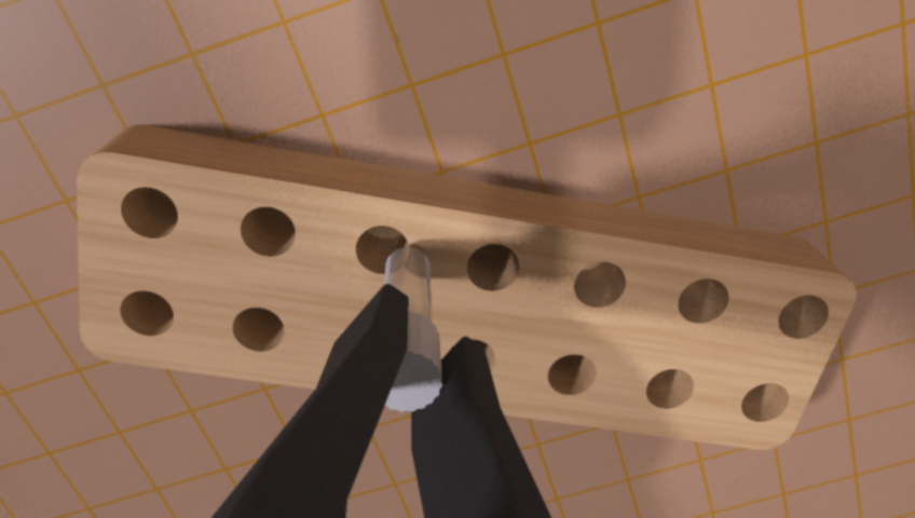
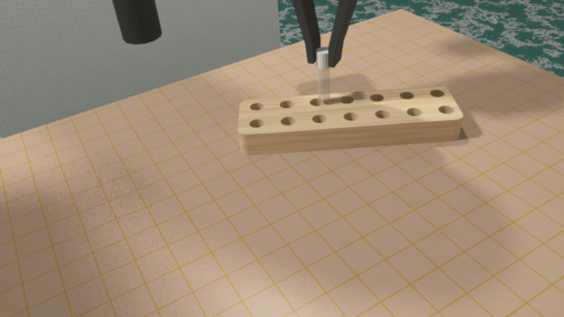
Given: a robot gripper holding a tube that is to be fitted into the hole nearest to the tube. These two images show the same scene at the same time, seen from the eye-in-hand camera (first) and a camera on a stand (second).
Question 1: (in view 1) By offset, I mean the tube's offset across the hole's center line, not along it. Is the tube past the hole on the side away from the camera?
Yes
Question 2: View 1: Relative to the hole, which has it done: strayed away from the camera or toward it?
away
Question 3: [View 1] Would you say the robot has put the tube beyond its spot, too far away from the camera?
Yes
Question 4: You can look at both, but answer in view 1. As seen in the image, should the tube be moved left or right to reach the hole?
Left
